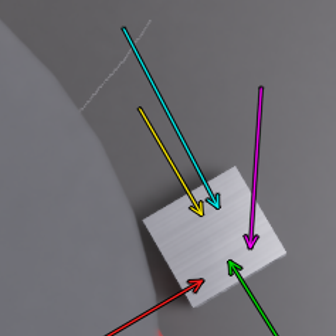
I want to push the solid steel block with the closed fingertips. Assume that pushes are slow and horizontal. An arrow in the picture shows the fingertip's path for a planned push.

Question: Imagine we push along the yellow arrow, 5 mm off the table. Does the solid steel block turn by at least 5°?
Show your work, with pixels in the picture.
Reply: The push goes from (139, 108) to (201, 214).
In the picture, it goes mostly down.
The center of mass is at (215, 238).
The push's line passes through the center of mass.
Pushing down, through the center of mass, slides it with almost no turn.
Answer: No
